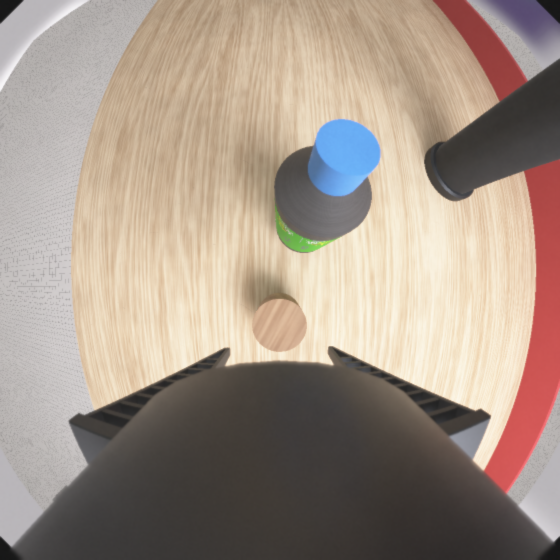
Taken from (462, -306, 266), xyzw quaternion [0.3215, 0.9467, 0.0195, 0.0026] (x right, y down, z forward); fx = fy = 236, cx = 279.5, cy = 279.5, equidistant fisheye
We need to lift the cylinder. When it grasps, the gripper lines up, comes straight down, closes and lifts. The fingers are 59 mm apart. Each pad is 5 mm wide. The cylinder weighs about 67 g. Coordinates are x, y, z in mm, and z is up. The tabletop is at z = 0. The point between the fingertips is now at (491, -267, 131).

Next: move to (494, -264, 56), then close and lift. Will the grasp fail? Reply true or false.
false

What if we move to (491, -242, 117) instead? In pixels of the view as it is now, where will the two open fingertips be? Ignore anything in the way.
(258, 372) and (343, 369)

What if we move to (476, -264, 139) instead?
(250, 345) and (353, 342)

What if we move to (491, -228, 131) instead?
(270, 396) and (360, 391)

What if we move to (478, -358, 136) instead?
(158, 219) and (252, 213)

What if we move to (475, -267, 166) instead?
(241, 357) and (369, 353)

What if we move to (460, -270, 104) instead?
(269, 310) and (351, 308)

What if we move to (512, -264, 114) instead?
(216, 362) and (301, 363)

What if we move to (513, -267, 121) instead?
(209, 363) and (297, 364)
